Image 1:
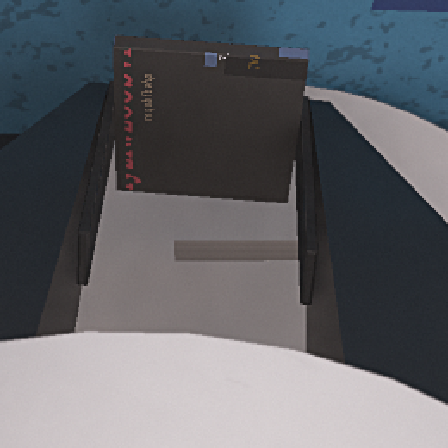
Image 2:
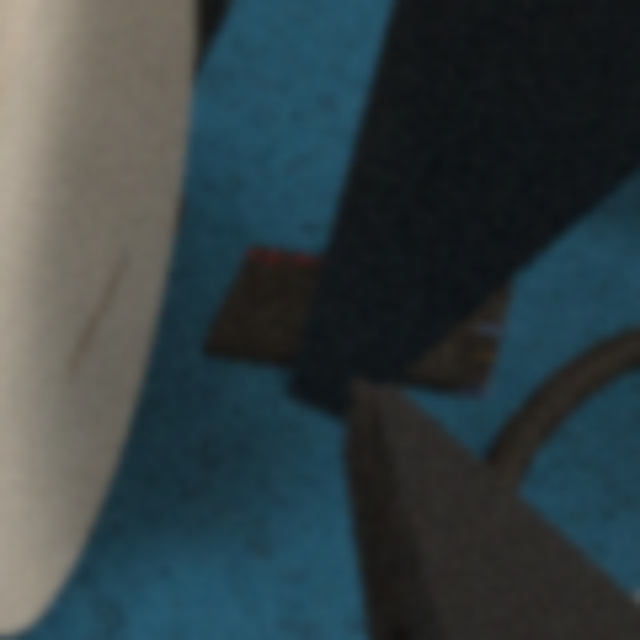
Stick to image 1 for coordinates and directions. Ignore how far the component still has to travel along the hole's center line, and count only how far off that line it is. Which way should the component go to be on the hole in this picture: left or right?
right
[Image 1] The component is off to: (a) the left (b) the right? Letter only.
a
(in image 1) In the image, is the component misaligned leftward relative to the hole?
Yes
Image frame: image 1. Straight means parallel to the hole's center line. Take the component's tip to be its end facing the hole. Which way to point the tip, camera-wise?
Toward the camera.
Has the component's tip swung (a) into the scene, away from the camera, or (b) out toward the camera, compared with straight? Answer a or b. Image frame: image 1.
a
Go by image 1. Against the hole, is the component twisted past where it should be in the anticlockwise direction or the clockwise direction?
clockwise
